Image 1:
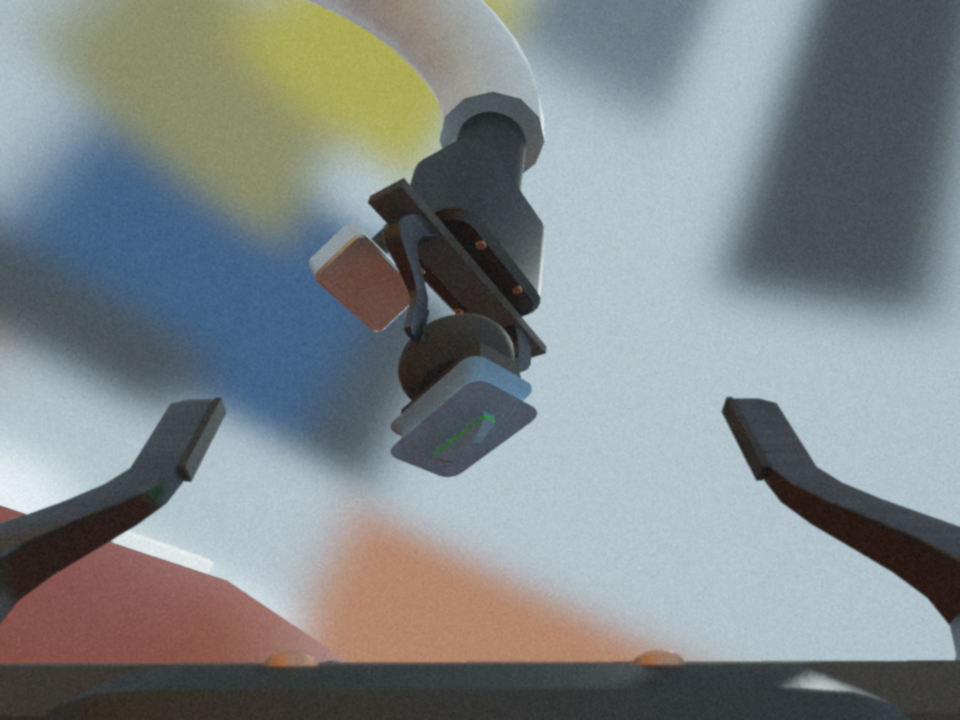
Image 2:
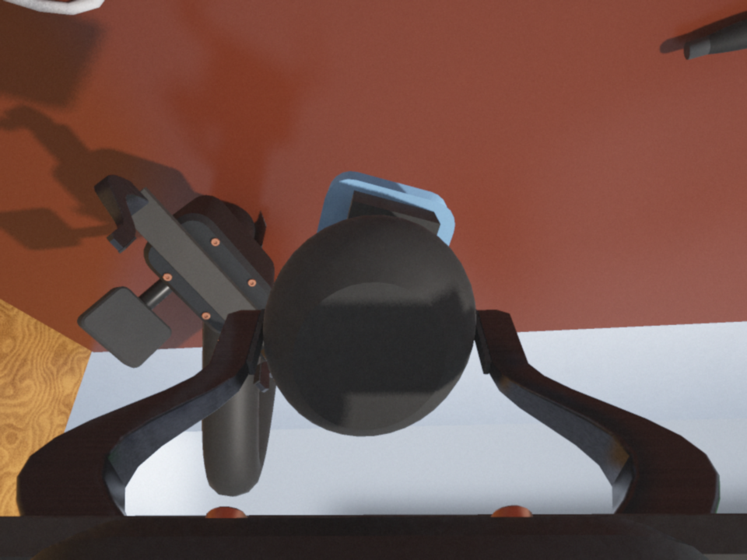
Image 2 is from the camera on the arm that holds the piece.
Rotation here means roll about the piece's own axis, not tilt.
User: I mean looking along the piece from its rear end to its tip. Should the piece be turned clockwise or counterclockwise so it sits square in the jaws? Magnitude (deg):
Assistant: counterclockwise, 15 deg
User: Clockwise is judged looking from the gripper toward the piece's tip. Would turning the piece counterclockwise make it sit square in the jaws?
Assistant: yes
